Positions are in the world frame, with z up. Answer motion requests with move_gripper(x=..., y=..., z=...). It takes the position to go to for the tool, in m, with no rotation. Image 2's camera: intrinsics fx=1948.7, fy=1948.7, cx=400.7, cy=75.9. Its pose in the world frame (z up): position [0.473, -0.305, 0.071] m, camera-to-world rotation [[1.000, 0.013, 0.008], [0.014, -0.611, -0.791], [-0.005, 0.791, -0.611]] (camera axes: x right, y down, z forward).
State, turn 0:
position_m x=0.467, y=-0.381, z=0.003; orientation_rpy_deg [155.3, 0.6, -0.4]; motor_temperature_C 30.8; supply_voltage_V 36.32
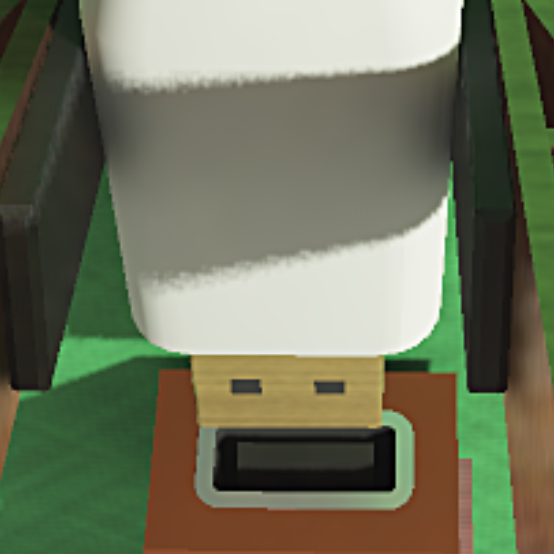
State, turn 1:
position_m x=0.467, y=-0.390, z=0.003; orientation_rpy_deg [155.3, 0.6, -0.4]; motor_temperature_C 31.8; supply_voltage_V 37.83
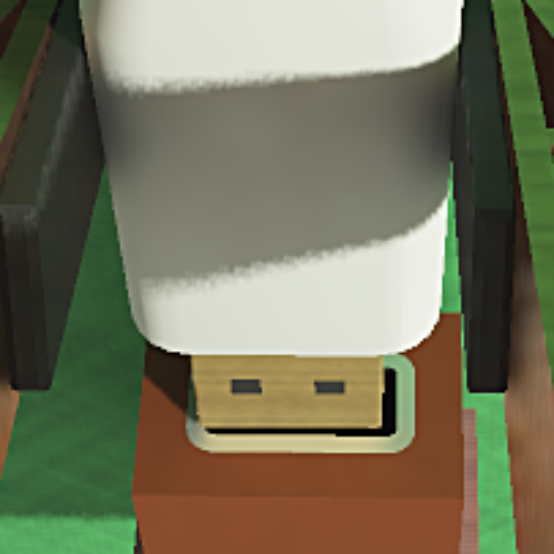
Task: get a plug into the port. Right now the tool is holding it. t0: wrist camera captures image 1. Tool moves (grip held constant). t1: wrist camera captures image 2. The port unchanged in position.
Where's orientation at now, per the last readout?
[155.3, 0.6, -0.4]
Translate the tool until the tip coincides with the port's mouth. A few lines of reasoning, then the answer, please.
Now at x=0.467, y=-0.390, z=0.003
Move by x=0.001, y=0.000, z=0.000
x: 0.467 + 0.001 = 0.468
y: -0.390 + 0.000 = -0.390
z: 0.003 + 0.000 = 0.003
=> move_gripper(x=0.468, y=-0.390, z=0.003)
